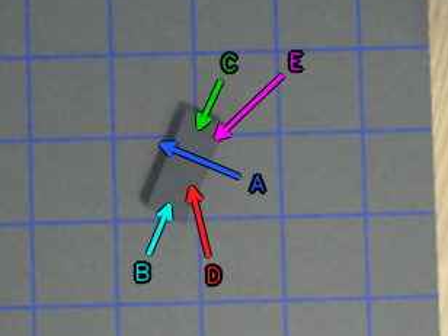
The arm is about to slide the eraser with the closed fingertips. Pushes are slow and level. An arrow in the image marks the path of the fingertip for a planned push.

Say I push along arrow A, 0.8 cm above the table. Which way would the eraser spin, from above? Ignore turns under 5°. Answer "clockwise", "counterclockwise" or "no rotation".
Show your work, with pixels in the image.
The push goes from (238, 176) to (161, 144).
In the image, it goes mostly left.
The center of mass is at (186, 167).
The push's line passes above the center of mass.
Pushing left, above the center of mass, turns it counterclockwise.
Answer: counterclockwise
